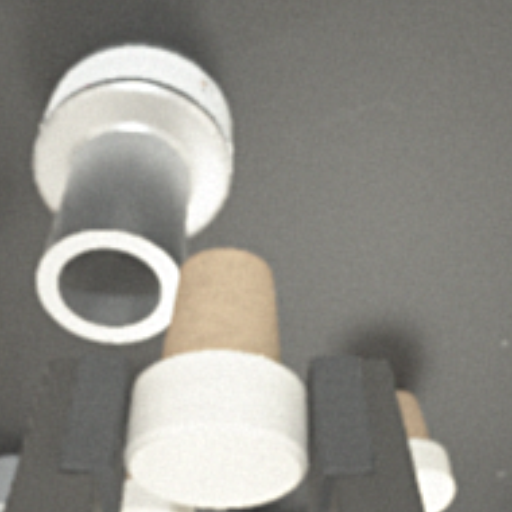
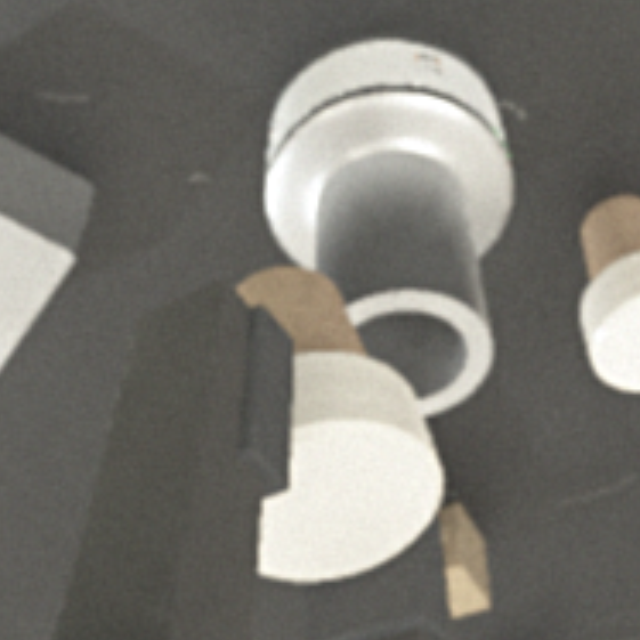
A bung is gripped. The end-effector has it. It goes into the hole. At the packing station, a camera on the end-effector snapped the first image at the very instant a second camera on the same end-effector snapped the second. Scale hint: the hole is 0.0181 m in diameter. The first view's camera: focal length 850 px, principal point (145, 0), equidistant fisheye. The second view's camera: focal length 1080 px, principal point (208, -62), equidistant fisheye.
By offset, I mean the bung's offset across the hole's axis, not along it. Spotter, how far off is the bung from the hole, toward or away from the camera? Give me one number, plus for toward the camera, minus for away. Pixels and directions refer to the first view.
+8.5 mm
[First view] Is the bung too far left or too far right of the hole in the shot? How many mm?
Right, 18.4 mm
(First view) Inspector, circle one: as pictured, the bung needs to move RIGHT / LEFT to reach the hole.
Left
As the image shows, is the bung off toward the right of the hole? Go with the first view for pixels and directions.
Yes
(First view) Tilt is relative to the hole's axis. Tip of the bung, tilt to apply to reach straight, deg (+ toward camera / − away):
-10°
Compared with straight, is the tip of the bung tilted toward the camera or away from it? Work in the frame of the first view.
The tip is tilted 10° toward the camera.
